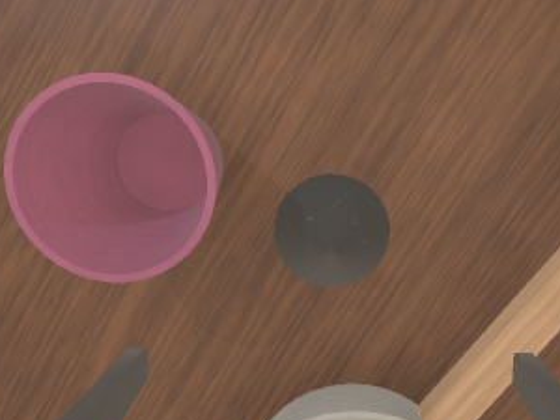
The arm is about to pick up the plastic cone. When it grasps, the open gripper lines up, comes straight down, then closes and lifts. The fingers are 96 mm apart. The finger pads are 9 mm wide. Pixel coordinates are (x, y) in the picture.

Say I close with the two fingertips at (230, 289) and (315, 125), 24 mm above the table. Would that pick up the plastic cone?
No.
